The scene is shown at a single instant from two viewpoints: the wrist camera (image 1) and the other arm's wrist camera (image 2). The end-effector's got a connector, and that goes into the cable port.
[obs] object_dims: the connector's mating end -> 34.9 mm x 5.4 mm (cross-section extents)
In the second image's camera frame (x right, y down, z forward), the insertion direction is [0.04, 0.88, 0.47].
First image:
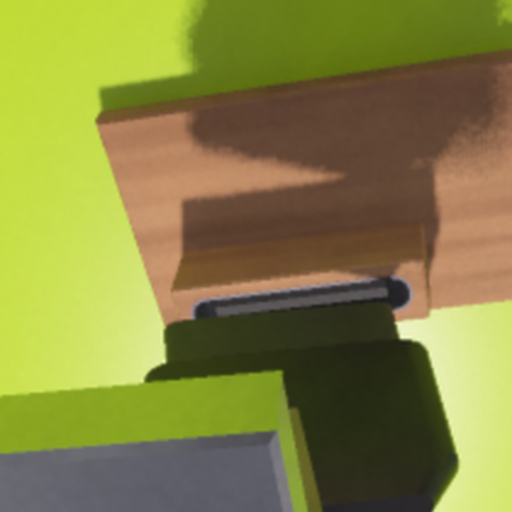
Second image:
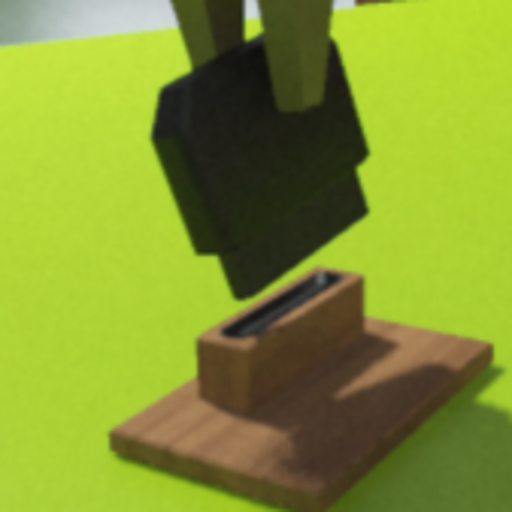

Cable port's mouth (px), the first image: [300, 304]
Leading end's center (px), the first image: [279, 322]
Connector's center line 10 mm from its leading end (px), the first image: [288, 371]
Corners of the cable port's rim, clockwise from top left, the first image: [191, 302], [405, 276], [409, 307], [200, 331]
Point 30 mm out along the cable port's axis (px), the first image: [283, 423]
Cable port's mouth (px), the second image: [284, 303]
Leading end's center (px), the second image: [304, 254]
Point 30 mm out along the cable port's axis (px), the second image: [280, 136]
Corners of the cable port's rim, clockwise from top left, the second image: [216, 333], [320, 271], [346, 276], [243, 339]
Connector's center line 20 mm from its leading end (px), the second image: [267, 147]
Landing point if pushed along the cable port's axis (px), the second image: [305, 303]
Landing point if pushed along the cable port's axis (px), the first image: [284, 289]
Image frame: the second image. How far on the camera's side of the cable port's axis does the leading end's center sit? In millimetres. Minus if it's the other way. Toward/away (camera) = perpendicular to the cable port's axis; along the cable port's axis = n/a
0.1
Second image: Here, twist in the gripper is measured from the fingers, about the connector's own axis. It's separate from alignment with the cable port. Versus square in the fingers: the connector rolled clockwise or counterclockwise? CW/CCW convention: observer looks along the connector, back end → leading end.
Clockwise
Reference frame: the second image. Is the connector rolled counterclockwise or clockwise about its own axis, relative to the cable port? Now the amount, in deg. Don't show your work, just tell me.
11° clockwise
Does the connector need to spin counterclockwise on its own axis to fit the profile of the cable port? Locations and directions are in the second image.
Yes
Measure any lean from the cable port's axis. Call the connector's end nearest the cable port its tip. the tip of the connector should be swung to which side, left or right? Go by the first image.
right
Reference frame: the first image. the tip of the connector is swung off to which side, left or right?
left
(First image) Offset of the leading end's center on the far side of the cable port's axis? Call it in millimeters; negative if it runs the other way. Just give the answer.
-2.3
